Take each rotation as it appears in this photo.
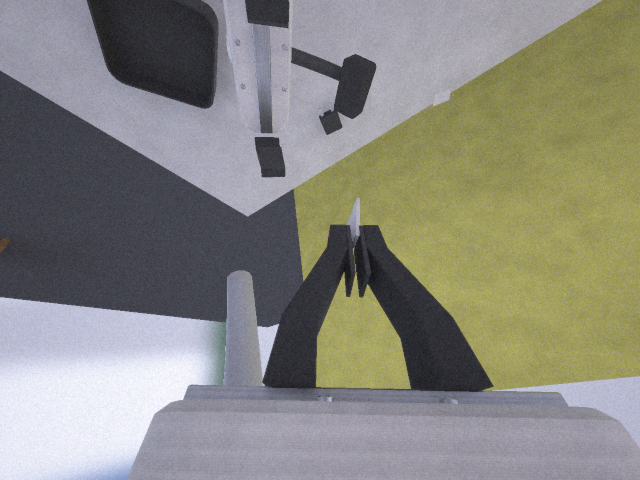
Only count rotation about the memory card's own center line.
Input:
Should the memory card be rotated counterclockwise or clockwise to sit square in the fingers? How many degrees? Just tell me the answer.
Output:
8° counterclockwise
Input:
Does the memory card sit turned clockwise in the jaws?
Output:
Yes
